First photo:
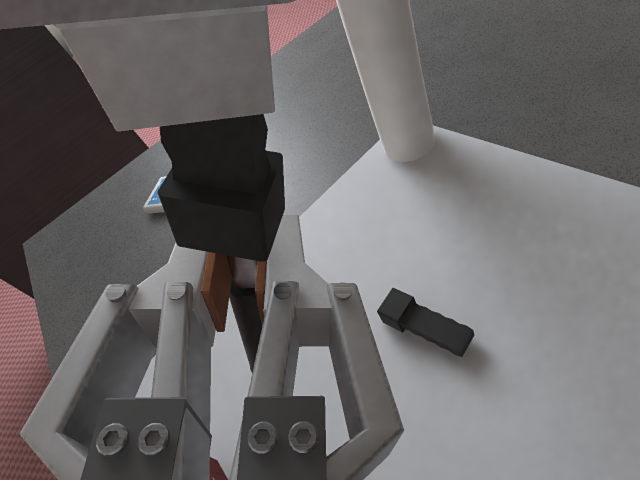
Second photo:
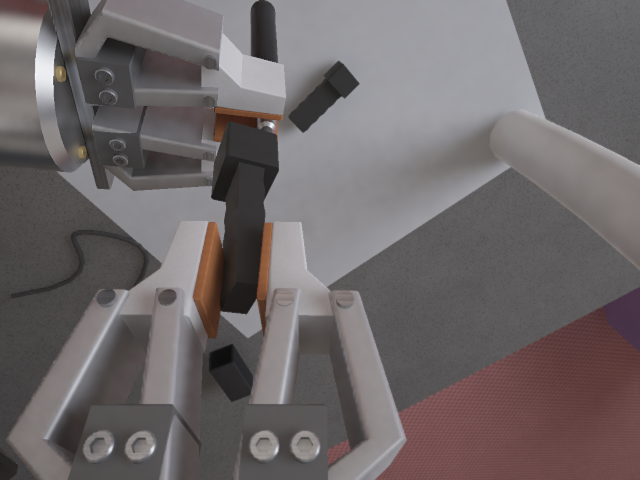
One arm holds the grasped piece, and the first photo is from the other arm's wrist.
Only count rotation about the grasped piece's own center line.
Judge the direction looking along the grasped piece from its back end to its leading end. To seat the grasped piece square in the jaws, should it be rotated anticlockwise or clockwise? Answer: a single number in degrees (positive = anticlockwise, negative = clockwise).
23

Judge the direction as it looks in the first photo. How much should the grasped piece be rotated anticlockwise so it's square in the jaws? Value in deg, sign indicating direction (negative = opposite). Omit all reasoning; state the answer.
23

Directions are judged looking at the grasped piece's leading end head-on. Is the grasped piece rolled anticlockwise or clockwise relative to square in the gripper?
anticlockwise
